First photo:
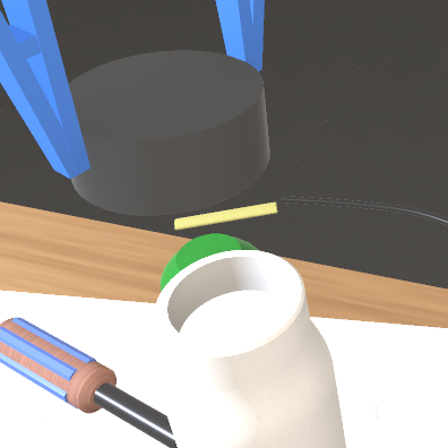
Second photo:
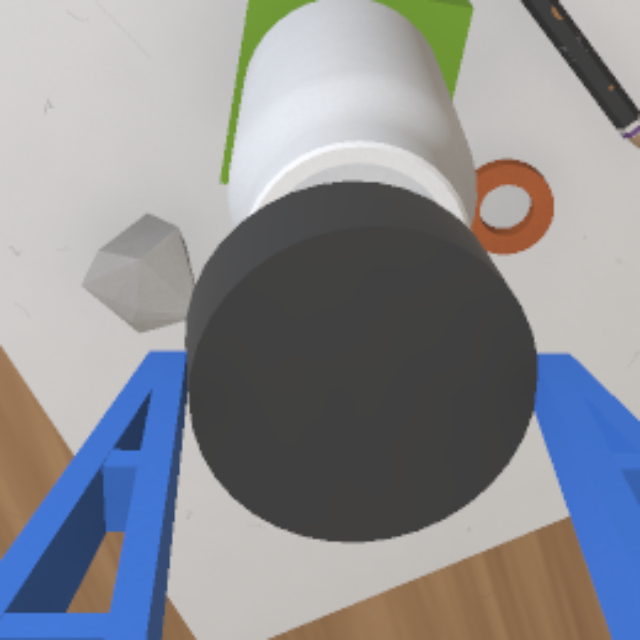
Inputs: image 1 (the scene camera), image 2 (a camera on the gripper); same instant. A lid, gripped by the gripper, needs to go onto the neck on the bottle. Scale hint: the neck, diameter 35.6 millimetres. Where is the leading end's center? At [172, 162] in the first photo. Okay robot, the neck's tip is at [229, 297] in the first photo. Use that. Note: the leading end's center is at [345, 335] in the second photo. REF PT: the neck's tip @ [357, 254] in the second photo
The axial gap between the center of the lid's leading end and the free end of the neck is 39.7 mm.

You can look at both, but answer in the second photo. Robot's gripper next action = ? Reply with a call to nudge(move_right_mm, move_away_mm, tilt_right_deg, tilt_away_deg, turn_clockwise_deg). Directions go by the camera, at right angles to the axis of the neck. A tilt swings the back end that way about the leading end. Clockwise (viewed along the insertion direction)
nudge(2.5, 4.5, -6, 0, 0)
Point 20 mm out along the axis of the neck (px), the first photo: [214, 233]
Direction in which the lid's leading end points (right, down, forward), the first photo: [0.01, 0.86, 0.50]
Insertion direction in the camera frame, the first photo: [0.07, 0.81, 0.58]
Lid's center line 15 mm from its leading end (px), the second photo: [362, 386]
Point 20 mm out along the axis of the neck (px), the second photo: [362, 304]
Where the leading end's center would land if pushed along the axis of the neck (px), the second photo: [338, 227]
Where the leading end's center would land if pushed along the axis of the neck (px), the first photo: [208, 298]
